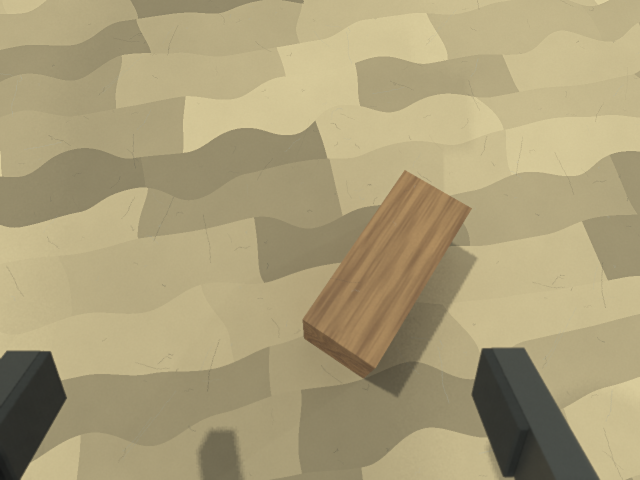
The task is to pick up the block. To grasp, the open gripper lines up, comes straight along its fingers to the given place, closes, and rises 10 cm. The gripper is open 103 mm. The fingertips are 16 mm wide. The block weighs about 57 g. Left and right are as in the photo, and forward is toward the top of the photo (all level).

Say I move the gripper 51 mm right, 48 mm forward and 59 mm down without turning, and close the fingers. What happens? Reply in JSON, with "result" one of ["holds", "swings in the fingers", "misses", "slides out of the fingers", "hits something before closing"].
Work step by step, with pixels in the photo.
Open fingertips: [285, 264] and [542, 264]
Their height above the table: 32 mm
Way in: clear.
The fingers overlap it by 24 mm from their tips.
Width at the pads: 41 mm
Once gripped, the pads press on it head-on.
Weight: about 57 g
Center of mass: [383, 276]
The pads can hold that.
Answer: {"result": "holds"}

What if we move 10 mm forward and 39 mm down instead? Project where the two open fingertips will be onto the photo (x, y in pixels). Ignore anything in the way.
[124, 354] and [435, 352]

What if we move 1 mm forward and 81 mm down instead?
[157, 392] and [411, 390]
